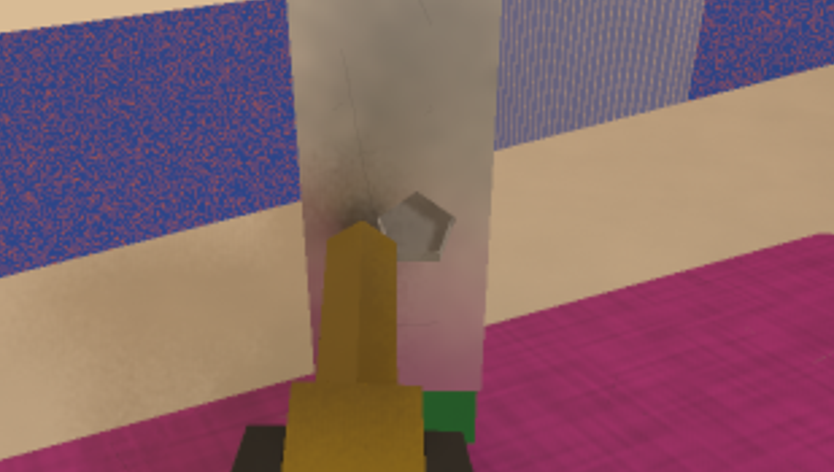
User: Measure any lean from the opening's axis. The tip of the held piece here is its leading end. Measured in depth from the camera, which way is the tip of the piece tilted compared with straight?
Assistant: Toward the camera

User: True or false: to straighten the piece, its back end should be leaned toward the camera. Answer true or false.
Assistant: true

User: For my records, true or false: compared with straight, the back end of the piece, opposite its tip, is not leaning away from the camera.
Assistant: False

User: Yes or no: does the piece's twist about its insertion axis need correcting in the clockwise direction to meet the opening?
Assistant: No

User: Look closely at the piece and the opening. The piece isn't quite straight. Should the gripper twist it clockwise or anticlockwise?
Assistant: anticlockwise

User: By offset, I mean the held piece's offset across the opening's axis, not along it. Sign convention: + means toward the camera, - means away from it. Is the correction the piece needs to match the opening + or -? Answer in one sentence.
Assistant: The correction is +.

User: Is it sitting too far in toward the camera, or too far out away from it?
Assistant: Too far out away from it

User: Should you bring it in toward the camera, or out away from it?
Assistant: In toward the camera

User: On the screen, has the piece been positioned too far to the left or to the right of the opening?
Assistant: It has been positioned too far to the left.
